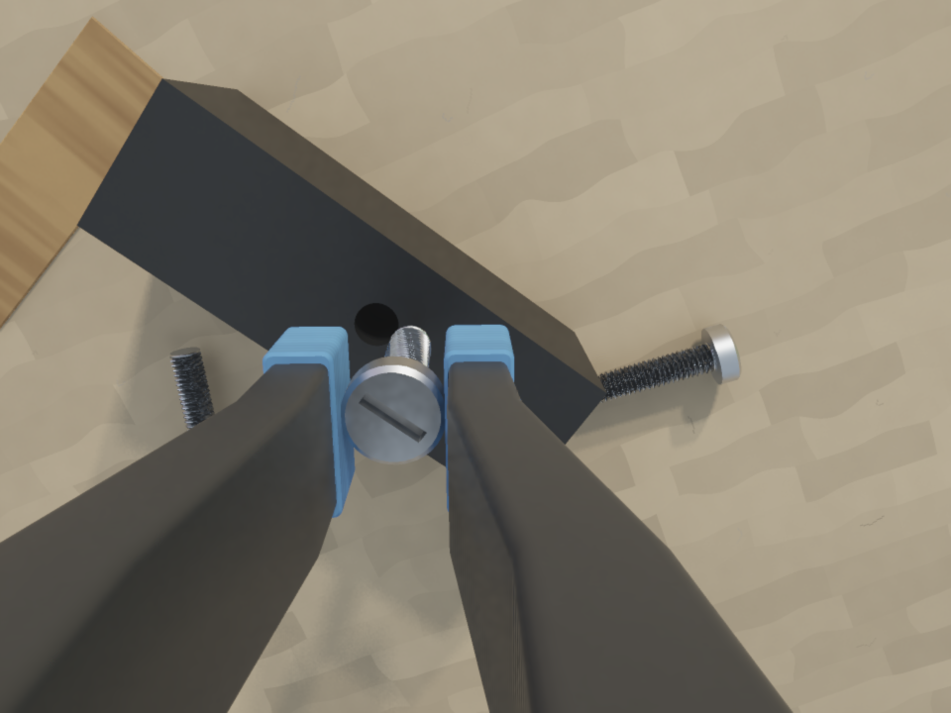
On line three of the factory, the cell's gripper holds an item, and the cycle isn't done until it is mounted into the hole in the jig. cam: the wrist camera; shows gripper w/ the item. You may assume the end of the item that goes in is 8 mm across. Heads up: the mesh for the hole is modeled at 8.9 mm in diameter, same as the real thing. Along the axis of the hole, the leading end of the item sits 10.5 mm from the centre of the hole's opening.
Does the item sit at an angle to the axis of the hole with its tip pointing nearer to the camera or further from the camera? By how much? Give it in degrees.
0°

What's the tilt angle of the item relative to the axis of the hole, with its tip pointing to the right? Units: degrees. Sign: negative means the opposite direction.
0

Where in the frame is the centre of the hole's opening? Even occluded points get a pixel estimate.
(376, 324)

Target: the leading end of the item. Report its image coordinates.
(410, 345)

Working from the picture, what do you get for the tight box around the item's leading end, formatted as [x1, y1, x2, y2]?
[390, 325, 430, 365]

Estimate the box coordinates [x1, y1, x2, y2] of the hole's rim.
[354, 303, 398, 345]

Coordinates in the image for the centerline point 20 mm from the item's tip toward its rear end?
(402, 379)

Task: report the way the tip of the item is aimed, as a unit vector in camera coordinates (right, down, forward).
[-0.01, -0.29, 0.96]

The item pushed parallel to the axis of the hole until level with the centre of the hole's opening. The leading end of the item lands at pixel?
(413, 331)
